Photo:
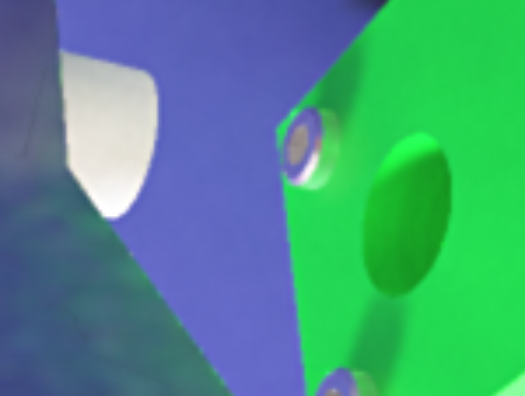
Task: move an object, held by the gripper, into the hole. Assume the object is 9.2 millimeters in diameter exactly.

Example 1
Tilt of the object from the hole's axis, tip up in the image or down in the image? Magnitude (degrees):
0.0°
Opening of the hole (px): [405, 215]
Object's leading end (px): [125, 143]
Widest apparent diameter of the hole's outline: 165 px
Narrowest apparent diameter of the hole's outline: 85 px
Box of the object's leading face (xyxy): [96, 70, 157, 216]
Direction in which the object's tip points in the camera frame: [0.93, 0.22, 0.29]
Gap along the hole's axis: 19.8 mm
